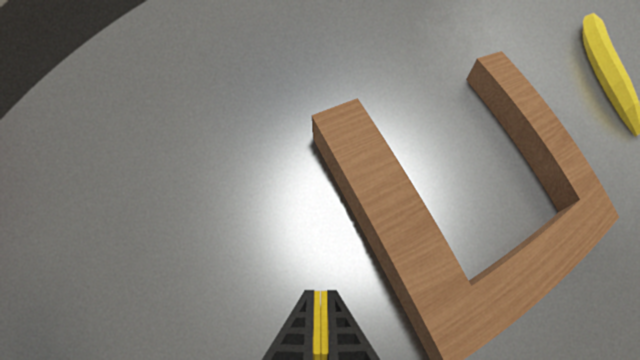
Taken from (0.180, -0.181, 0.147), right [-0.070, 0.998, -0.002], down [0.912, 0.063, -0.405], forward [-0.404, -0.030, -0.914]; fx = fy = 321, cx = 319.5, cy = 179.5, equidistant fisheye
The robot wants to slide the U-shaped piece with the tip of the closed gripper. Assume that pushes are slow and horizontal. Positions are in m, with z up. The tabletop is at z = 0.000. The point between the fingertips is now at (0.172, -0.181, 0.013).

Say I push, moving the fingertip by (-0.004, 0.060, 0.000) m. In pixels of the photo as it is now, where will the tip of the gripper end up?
(458, 288)

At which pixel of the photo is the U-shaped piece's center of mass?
(499, 199)

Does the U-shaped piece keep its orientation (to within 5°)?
No.

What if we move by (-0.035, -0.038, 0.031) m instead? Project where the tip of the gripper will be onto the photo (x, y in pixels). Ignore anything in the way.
(222, 180)

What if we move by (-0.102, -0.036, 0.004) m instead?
(266, 85)

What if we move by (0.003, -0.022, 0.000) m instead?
(266, 299)

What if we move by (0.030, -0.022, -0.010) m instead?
(264, 356)
